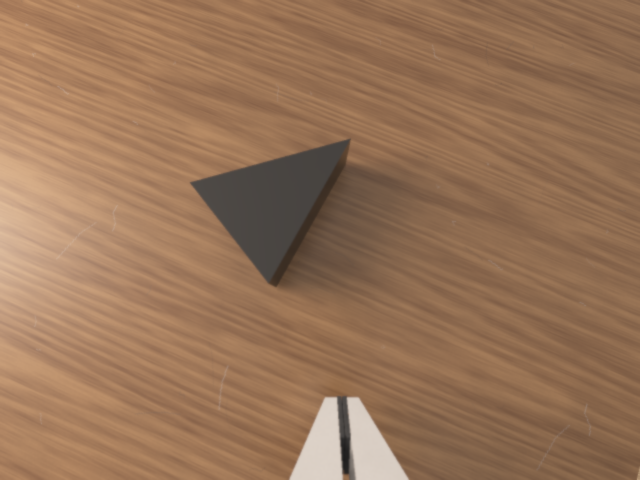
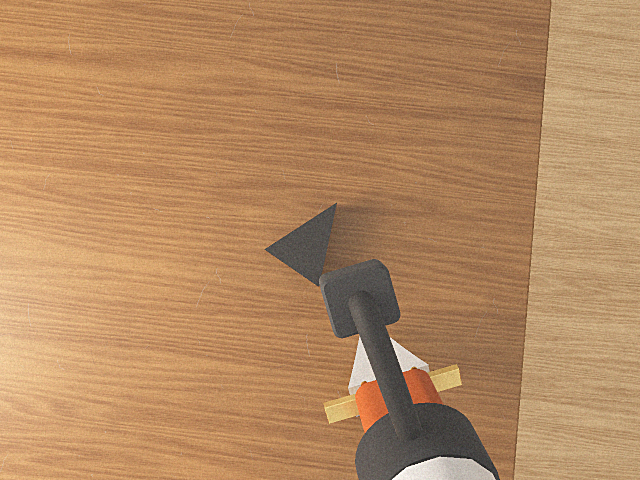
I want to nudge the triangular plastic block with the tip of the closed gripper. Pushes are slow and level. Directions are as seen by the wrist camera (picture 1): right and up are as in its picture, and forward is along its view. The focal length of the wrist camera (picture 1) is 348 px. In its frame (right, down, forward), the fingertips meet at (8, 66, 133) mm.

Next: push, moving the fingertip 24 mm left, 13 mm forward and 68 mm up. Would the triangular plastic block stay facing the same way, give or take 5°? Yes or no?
No
